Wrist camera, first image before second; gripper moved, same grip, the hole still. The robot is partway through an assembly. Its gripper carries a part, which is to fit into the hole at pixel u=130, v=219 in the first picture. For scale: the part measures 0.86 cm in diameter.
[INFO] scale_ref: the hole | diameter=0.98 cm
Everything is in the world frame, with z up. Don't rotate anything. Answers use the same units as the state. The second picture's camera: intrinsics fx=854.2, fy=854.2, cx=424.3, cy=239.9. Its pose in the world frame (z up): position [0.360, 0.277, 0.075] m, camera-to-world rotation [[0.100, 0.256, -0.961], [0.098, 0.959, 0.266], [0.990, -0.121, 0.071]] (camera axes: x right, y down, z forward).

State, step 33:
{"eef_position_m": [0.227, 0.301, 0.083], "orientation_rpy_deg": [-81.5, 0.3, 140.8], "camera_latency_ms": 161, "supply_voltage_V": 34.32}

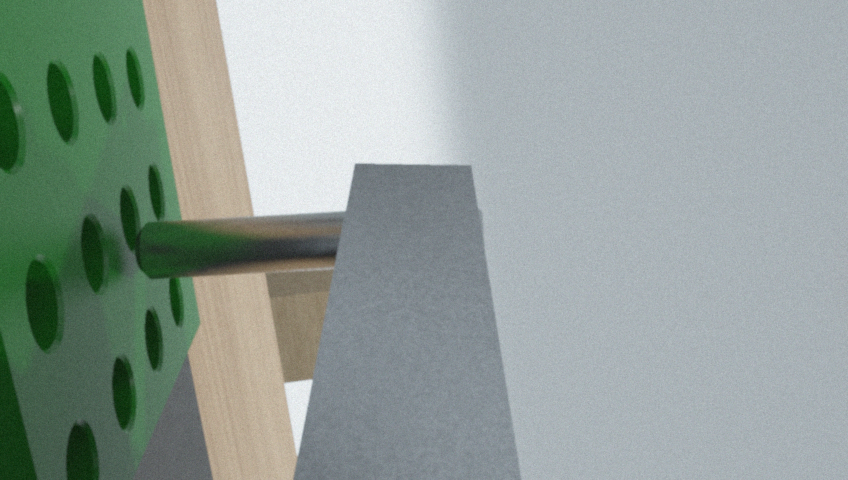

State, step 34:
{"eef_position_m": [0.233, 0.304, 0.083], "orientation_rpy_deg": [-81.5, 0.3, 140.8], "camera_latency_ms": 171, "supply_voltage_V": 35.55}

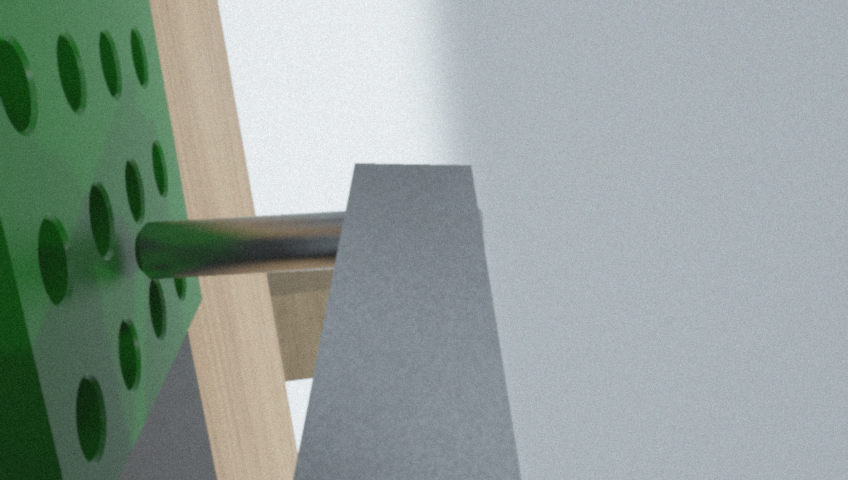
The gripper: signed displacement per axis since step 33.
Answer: [0.006, 0.003, 0.000]
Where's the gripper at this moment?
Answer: [0.233, 0.304, 0.083]
